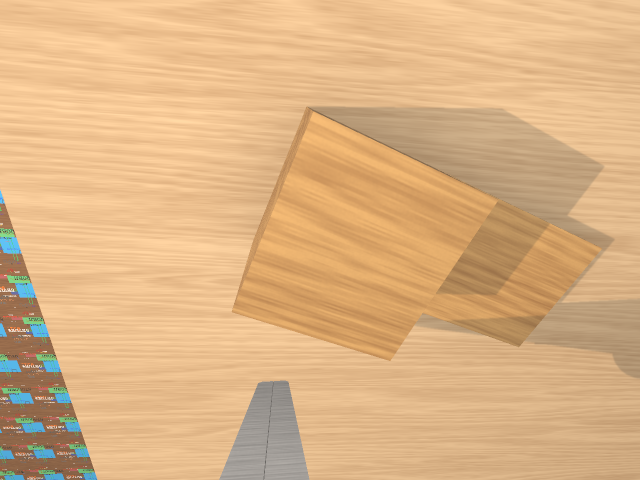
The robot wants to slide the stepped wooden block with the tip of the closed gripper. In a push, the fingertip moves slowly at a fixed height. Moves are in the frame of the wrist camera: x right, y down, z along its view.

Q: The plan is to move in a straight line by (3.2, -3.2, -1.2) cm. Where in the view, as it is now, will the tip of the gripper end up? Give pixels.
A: (367, 302)

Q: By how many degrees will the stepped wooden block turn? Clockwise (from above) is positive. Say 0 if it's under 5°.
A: 0

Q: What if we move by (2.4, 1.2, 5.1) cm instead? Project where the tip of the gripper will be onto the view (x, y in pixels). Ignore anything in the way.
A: (335, 364)

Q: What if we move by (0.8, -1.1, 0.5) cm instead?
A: (296, 351)

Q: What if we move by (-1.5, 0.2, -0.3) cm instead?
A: (229, 396)
